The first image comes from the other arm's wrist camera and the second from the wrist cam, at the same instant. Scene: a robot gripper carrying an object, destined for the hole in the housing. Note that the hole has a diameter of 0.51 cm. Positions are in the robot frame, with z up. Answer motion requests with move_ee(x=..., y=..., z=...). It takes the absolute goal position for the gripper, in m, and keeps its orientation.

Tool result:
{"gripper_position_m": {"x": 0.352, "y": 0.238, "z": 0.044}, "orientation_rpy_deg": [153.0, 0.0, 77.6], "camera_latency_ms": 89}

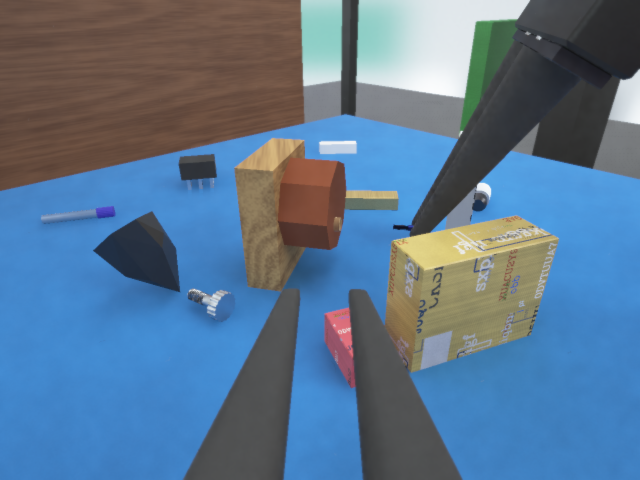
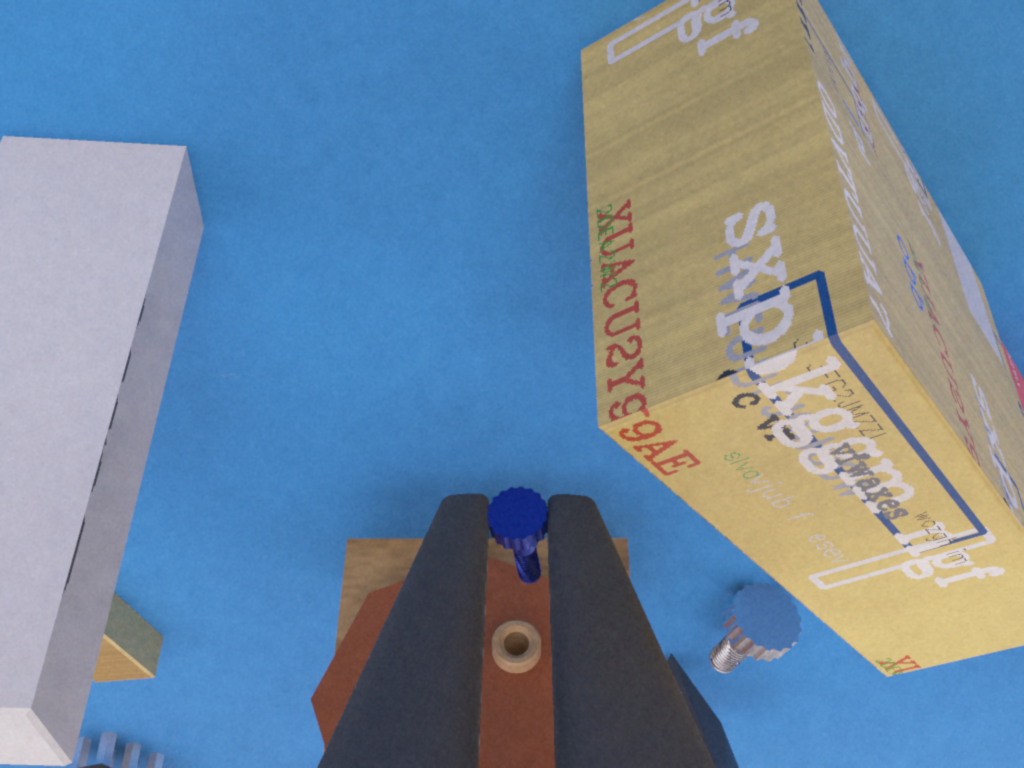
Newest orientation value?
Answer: [153.0, 0.0, 77.6]
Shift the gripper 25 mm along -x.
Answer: move_ee(x=0.327, y=0.238, z=0.044)
